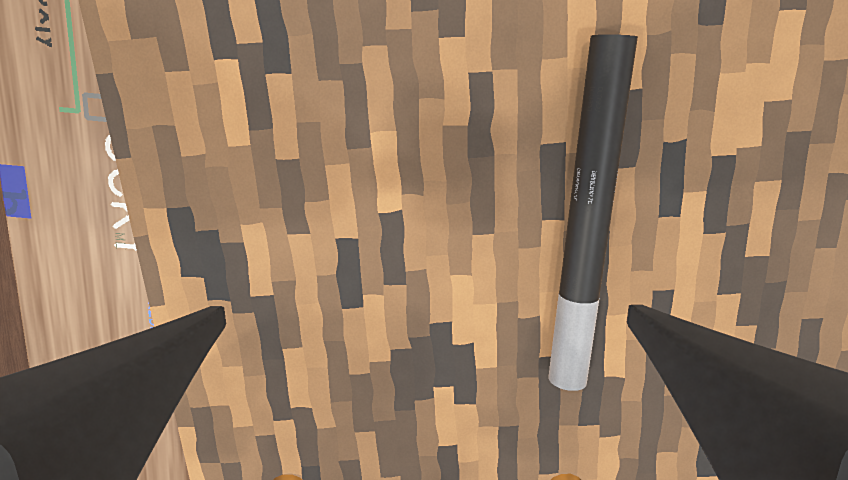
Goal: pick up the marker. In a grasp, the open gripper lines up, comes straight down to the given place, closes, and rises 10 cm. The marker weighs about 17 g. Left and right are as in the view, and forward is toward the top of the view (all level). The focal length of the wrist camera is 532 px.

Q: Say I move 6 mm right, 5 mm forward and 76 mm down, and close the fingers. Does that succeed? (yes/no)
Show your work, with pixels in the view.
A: Open fingertips: (306, 222) and (576, 221)
Their height above the table: 3 mm
Way in: a finger hits the marker at (590, 236).
Answer: no

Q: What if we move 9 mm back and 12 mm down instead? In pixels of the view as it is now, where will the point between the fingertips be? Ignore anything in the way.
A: (426, 324)

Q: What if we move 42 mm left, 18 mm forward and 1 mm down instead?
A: (267, 252)
